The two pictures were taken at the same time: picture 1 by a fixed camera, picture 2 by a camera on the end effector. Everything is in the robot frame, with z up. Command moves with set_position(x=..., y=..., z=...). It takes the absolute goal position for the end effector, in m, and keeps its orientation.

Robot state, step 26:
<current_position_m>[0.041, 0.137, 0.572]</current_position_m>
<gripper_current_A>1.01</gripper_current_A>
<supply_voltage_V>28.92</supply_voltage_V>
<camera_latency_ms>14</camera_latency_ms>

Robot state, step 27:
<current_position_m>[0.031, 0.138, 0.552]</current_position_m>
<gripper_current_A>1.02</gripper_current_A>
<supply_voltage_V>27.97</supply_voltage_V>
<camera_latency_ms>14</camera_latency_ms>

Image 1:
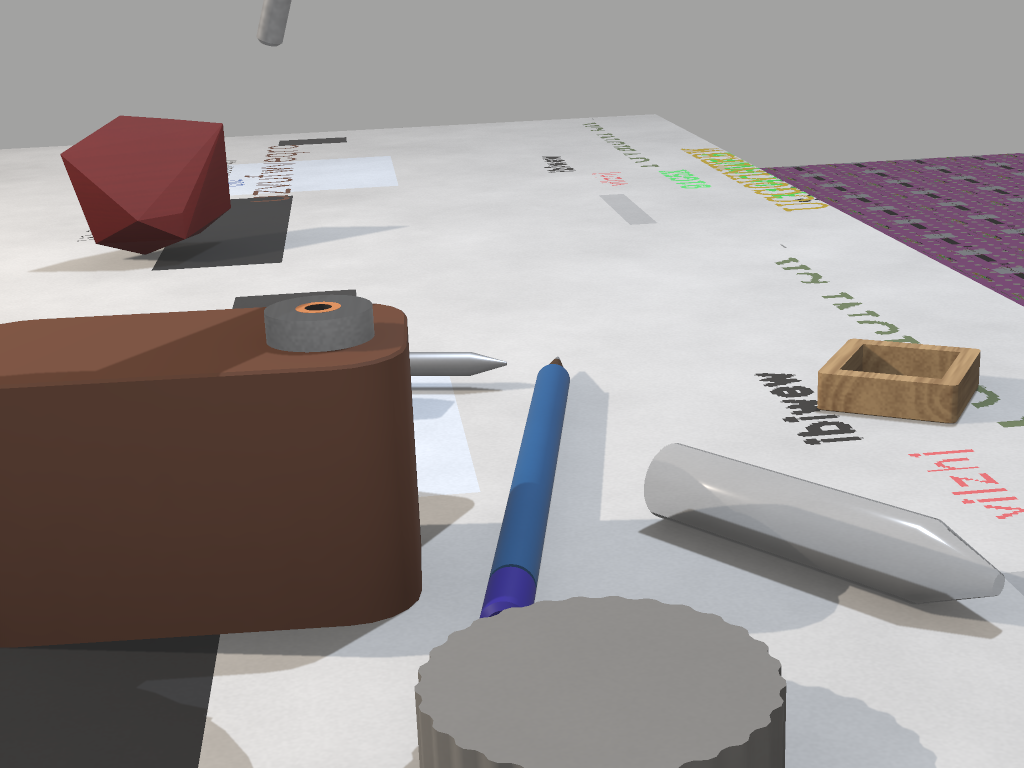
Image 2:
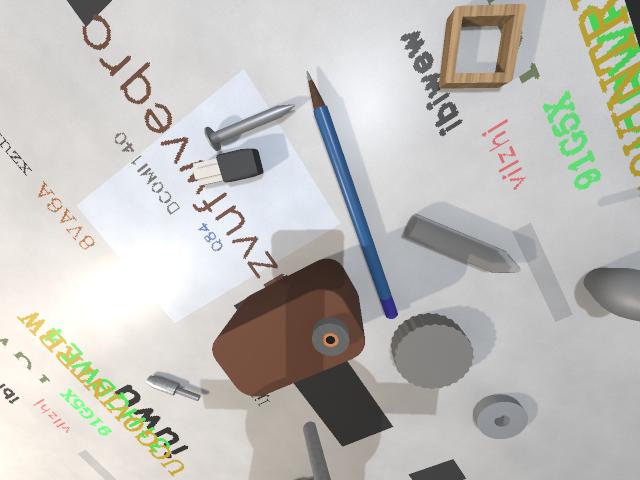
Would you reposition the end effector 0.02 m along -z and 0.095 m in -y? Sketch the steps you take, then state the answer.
Now at [0.031, 0.138, 0.552]
Move by [0.000, -0.095, -0.020]
x: 0.031 + 0.000 = 0.031
y: 0.138 - 0.095 = 0.043
z: 0.552 - 0.020 = 0.532
Final answer: set_position(x=0.031, y=0.043, z=0.532)

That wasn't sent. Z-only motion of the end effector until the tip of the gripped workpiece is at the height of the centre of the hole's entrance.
set_position(x=0.031, y=0.138, z=0.511)
